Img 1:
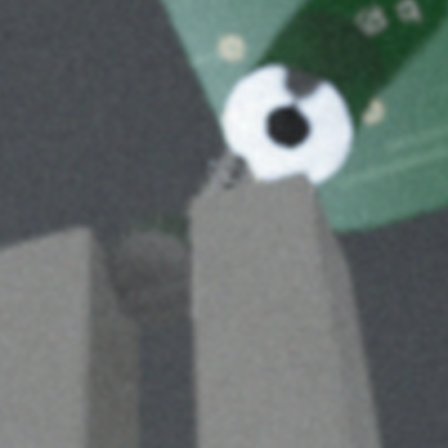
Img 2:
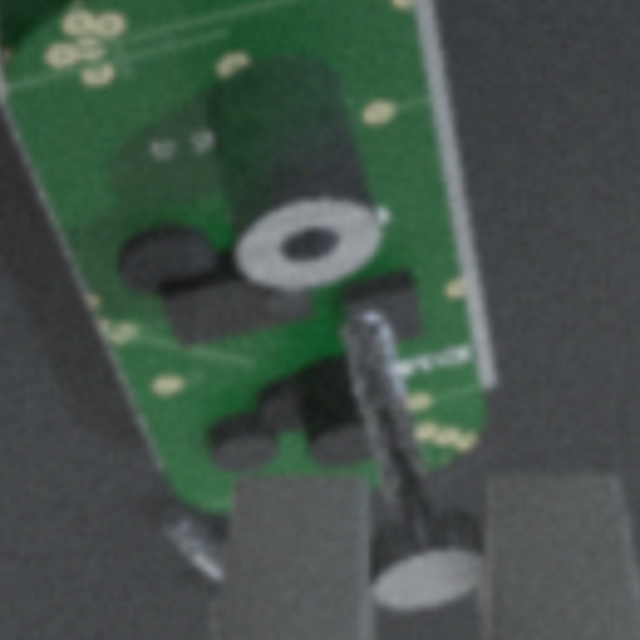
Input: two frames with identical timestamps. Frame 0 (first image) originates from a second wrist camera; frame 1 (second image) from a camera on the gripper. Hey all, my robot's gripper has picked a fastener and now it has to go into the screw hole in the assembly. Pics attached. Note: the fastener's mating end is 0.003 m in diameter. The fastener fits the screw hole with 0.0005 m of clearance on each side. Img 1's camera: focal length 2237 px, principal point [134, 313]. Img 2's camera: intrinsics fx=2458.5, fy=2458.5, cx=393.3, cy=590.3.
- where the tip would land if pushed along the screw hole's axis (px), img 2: [343, 240]
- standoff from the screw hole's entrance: 6.6 mm
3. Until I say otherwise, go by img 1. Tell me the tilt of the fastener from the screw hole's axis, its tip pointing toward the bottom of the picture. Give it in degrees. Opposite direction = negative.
0
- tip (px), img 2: [364, 326]
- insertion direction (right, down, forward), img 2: [-0.21, -0.87, 0.44]
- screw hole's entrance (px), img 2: [309, 245]
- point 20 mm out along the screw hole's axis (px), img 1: [211, 247]
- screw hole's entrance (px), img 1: [287, 127]
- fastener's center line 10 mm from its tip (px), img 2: [400, 463]
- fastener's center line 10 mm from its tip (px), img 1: [192, 227]
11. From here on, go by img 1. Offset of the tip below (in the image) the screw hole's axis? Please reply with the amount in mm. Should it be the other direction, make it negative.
0.6
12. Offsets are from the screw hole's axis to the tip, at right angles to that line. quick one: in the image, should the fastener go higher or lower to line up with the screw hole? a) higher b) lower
a
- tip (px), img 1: [235, 168]
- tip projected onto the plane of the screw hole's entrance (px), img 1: [259, 131]
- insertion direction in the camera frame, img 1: [0.30, -0.47, 0.83]
